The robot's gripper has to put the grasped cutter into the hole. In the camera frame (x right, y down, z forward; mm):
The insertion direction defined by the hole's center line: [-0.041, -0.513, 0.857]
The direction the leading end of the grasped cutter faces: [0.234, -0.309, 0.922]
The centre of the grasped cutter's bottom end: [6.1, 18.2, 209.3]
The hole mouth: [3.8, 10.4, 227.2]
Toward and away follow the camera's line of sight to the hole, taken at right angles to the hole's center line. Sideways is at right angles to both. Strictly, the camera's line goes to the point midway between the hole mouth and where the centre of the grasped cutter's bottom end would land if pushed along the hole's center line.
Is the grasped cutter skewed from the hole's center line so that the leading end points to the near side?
no

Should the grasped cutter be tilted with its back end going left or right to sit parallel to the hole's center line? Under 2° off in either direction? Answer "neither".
right

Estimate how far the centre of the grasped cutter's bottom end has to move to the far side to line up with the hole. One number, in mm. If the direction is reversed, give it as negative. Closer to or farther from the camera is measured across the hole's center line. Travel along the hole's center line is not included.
2.3

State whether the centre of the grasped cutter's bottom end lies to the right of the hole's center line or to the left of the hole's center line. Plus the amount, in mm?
1.7 mm right
